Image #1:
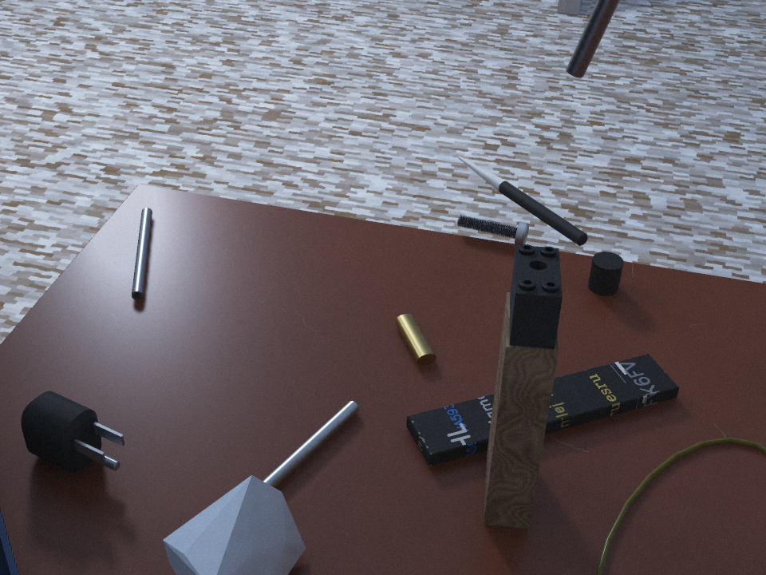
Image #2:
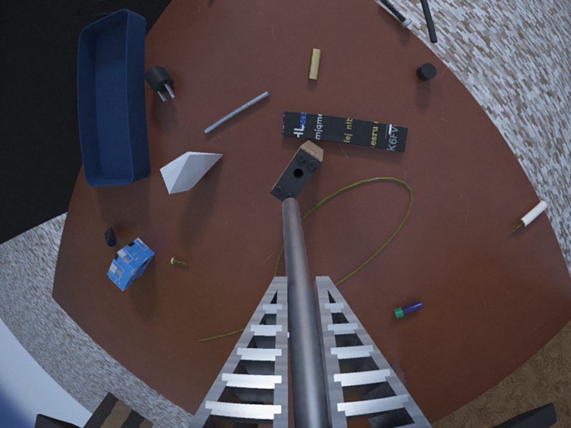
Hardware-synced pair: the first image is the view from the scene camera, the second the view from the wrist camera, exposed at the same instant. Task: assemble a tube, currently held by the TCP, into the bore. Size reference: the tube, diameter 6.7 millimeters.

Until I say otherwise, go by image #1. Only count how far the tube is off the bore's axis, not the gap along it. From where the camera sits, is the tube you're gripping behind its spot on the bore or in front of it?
In front
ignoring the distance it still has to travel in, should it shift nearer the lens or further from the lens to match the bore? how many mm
further from the lens, 4.7 mm
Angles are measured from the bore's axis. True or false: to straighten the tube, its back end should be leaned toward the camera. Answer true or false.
false
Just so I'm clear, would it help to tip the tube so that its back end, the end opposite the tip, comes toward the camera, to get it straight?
No
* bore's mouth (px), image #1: (538, 265)
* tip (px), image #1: (575, 72)
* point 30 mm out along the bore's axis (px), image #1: (547, 197)
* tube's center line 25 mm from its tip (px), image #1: (604, 9)
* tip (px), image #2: (290, 205)
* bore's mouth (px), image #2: (298, 173)
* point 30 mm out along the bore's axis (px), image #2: (296, 177)
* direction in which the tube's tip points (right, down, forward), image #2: [-0.04, -0.50, 0.86]
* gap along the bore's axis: 81.5 mm
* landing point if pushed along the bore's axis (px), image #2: (298, 182)
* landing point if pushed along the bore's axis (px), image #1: (547, 272)
